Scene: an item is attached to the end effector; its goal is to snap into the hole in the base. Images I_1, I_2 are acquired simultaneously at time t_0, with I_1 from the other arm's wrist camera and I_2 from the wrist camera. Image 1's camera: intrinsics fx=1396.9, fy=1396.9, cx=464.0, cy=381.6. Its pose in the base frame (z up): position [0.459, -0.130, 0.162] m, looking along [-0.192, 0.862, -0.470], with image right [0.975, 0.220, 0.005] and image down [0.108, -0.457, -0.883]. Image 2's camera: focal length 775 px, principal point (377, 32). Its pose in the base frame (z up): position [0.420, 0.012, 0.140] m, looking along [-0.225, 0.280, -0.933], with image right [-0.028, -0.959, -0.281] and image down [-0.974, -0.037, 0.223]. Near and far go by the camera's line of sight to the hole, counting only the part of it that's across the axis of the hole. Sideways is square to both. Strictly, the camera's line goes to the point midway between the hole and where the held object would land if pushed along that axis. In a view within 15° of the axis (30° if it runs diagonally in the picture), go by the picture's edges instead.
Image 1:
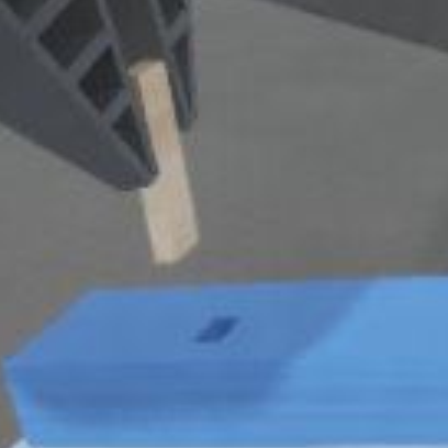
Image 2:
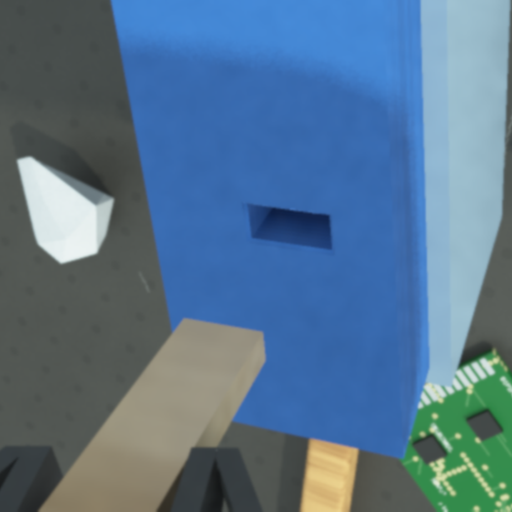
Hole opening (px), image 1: (217, 327)
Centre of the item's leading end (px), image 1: (177, 250)
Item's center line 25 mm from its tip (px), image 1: (143, 82)
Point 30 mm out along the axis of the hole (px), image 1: (169, 130)
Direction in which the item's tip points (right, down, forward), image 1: [0.10, 0.89, 0.45]
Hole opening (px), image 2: (288, 229)
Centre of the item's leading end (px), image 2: (224, 338)
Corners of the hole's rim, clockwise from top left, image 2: (245, 205), (328, 217), (331, 252), (249, 240)
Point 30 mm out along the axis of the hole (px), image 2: (124, 486)
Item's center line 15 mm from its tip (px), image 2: (136, 473)
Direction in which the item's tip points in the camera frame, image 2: [0.27, -0.32, 0.91]
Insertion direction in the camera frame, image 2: [0.28, -0.37, 0.89]
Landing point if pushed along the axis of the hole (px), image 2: (273, 261)
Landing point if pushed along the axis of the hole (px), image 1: (195, 322)
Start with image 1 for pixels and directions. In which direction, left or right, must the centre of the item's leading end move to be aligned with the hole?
Right
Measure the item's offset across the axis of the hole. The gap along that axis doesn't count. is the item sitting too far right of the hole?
no
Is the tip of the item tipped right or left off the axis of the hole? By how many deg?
Left, 2.3°
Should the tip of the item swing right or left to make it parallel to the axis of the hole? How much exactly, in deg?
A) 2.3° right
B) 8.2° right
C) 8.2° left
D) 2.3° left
A
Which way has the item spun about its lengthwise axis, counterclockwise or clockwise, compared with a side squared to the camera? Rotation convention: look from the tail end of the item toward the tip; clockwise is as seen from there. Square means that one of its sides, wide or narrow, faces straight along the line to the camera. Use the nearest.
Clockwise
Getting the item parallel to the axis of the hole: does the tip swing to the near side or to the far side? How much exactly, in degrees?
Near side, 2.0°
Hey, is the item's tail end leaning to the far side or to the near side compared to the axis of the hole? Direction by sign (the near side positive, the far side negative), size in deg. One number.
2.0
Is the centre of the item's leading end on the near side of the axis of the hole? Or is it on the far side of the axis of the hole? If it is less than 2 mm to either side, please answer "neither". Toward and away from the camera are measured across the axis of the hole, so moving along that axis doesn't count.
Far side
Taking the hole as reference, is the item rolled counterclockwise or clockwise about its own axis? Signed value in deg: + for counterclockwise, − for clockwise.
0.0
